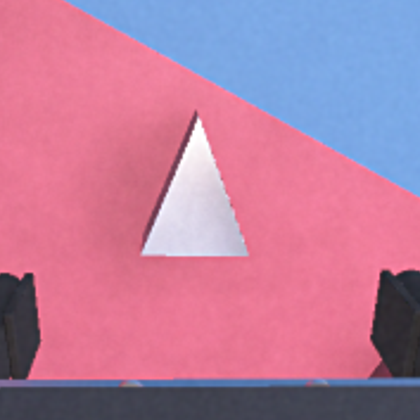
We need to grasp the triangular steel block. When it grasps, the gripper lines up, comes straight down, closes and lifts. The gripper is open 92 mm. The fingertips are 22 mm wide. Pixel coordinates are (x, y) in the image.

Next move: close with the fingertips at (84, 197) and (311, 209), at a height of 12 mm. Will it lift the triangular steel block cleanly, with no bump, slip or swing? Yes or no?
Yes
